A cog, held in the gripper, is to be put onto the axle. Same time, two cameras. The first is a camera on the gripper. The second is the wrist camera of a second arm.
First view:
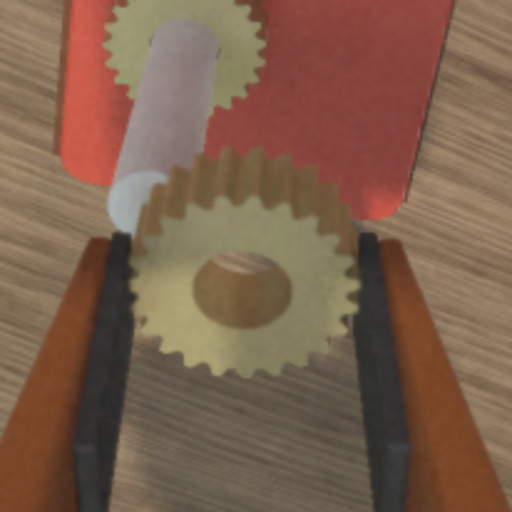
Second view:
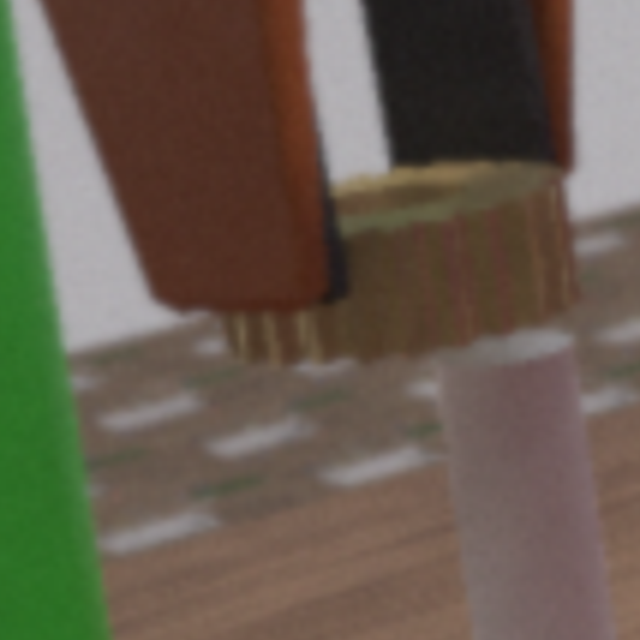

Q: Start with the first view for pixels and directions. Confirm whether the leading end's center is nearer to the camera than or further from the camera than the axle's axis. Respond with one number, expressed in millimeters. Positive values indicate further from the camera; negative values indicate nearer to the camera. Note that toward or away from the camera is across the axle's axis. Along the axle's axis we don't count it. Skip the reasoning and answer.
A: -2.2
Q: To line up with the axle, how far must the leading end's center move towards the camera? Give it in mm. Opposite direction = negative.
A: -2.2
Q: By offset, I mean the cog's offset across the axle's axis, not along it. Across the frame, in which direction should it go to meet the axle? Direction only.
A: left
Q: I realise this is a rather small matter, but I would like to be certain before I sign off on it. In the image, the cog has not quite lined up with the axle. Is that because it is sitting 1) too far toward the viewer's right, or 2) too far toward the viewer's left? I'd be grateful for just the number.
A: 1
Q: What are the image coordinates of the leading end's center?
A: (246,236)
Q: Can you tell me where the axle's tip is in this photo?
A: (150,207)
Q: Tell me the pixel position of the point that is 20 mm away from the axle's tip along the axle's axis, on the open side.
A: (129,307)
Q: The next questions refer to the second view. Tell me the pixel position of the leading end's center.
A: (405,321)
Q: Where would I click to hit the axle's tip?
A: (502,349)
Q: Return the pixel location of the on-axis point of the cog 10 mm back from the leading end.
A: (388,207)
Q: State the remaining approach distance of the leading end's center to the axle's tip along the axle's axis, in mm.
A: 6.2 mm
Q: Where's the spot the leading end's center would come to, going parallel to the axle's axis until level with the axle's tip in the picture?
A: (415,392)
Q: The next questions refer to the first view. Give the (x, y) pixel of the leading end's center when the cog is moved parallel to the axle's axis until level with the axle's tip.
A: (248,207)
